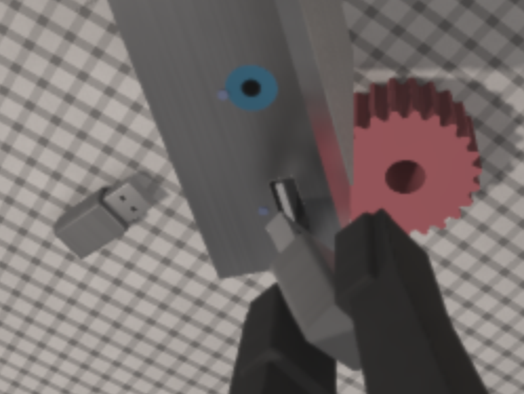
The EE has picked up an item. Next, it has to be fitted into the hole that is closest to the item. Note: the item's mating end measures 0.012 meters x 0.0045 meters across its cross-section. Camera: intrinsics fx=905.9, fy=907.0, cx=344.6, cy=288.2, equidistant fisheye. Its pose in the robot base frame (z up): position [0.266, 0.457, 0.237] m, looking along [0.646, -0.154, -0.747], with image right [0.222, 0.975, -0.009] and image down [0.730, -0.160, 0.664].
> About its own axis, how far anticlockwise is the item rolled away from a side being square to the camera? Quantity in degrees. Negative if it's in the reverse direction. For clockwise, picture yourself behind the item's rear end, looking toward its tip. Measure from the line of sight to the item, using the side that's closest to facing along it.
20
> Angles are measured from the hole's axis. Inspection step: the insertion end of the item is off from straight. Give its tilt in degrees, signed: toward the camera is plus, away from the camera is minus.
-8°
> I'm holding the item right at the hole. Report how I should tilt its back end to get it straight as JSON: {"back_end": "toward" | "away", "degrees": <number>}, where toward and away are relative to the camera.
{"back_end": "away", "degrees": 8}
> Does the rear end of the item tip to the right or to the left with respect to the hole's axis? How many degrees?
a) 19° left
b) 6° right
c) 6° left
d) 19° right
d
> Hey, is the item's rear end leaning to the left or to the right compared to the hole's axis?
Right
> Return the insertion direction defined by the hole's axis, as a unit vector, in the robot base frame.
[0.00, 0.00, -1.00]
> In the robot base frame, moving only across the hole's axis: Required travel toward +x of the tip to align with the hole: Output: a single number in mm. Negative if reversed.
-5
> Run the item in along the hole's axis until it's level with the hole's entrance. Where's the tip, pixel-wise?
[294, 224]
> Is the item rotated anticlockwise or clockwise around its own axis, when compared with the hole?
Anticlockwise
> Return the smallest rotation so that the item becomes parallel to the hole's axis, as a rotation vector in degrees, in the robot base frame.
[20, 1, 0]
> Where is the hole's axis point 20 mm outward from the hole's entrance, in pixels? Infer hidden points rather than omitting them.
[283, 272]
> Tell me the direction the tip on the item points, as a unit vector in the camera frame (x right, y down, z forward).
[-0.32, -0.55, 0.77]
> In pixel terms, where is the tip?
[293, 234]
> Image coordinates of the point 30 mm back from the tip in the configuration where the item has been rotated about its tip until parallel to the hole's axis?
[284, 343]
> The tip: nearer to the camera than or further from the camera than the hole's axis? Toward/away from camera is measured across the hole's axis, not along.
Further
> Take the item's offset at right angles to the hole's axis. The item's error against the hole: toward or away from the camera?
Away
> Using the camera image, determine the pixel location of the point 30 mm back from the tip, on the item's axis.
[343, 323]
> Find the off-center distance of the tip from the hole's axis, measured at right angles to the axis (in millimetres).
5 mm
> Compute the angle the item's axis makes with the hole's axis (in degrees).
20°
